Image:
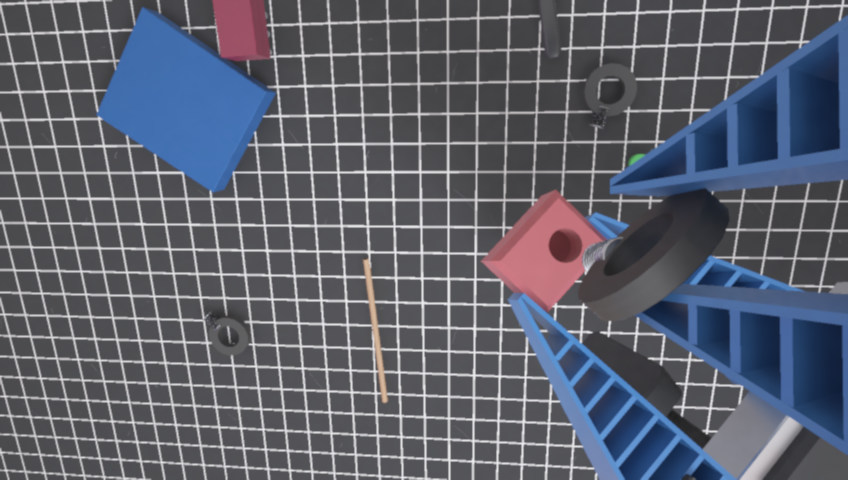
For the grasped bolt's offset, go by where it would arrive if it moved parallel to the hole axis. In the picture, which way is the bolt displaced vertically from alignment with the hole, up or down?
Down
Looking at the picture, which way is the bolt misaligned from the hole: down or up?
Down
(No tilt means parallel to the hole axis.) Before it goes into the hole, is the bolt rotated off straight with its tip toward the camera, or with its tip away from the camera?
It's rotated with its tip away from the camera.
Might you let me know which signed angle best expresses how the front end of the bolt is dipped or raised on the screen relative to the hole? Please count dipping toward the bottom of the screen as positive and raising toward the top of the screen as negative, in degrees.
+3°
